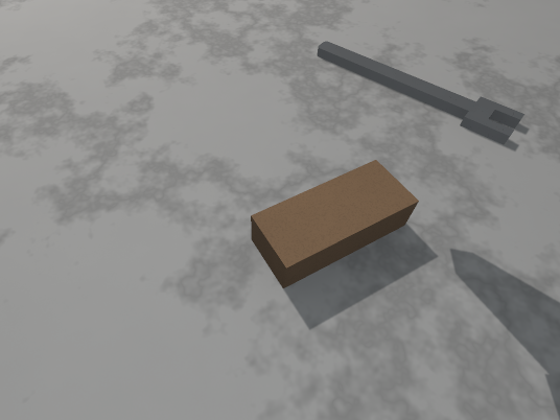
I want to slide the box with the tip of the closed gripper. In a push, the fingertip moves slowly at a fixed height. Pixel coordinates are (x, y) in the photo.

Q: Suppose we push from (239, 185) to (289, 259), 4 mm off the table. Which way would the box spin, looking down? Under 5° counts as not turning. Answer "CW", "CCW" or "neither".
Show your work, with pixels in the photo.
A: In the photo, it goes mostly down.
The center of mass is at (332, 220). Projected to the push's height, it's at (329, 228).
The push's line passes left of the center of mass.
Pushing down, left of the center of mass, turns it counterclockwise.
Answer: CCW
